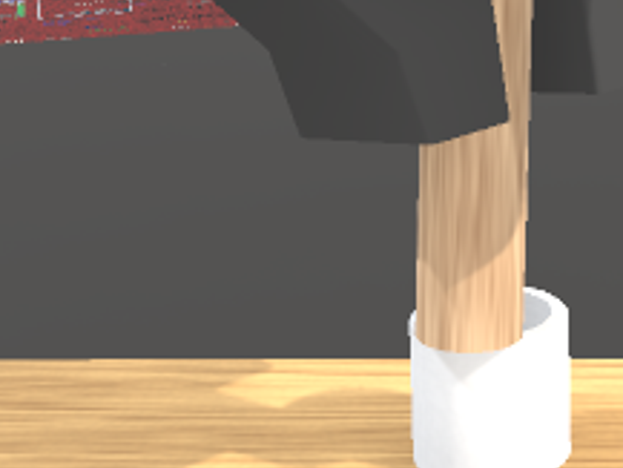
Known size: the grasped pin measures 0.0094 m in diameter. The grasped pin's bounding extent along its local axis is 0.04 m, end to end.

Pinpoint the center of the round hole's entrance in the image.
(489,312)
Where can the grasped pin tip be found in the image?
(469,334)
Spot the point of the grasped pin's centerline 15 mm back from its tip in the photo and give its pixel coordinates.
(473,166)
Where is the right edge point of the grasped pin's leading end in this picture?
(522,334)
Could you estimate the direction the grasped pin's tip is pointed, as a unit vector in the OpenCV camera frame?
[-0.04, 0.99, 0.10]
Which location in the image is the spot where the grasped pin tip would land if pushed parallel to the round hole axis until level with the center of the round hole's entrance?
(469,339)
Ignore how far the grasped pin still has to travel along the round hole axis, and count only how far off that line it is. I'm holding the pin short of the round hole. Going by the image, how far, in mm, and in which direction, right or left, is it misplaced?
1.8 mm, left
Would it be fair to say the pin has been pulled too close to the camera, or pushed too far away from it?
pulled
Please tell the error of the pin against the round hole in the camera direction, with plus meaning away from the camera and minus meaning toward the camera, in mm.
-5.9 mm
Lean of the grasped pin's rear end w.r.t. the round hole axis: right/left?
right
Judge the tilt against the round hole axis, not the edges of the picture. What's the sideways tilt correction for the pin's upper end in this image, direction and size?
Left, 3°
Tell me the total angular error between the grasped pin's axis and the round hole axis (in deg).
4°
